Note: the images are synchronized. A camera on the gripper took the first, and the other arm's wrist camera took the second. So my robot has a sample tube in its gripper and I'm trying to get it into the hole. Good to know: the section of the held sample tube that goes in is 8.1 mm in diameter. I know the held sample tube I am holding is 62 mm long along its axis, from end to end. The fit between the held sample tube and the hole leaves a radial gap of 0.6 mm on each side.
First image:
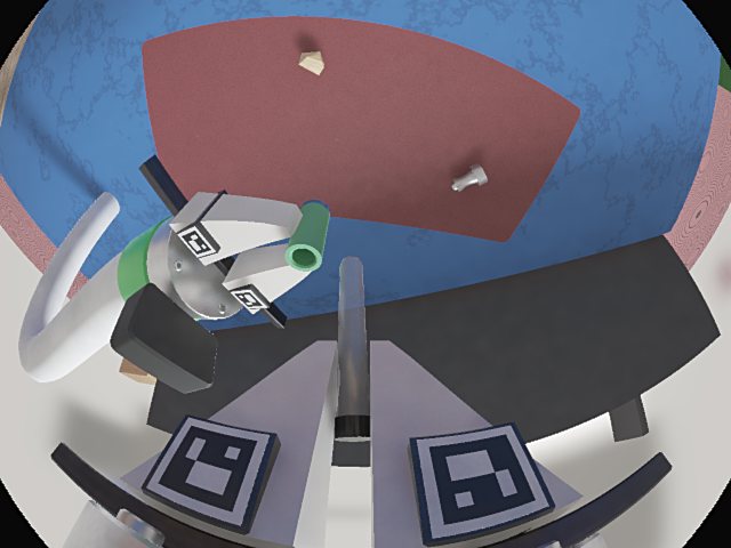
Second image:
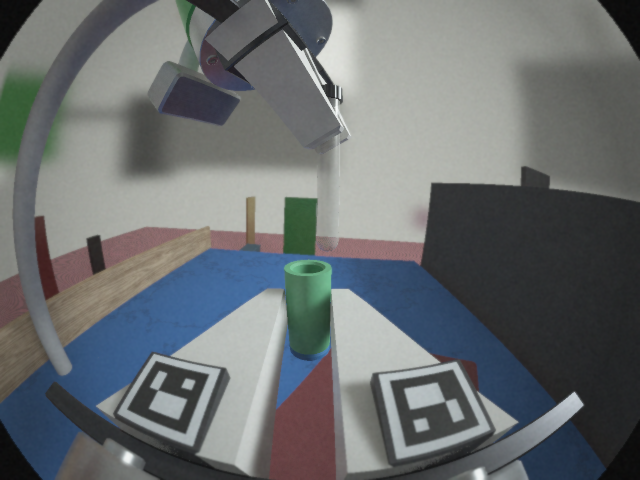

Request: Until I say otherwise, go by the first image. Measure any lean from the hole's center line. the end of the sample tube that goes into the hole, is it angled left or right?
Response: left
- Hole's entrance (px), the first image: (303, 258)
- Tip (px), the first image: (351, 259)
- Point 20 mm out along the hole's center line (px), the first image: (293, 301)
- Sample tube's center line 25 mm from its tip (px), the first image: (351, 316)
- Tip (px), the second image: (327, 250)
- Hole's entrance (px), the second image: (307, 267)
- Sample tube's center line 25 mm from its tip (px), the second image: (328, 183)
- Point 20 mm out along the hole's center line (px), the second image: (306, 200)
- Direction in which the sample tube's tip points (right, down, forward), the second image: [-0.01, 0.98, 0.19]
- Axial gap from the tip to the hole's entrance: 0.2 mm
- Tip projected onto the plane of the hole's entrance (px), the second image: (327, 251)
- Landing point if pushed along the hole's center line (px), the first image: (351, 259)
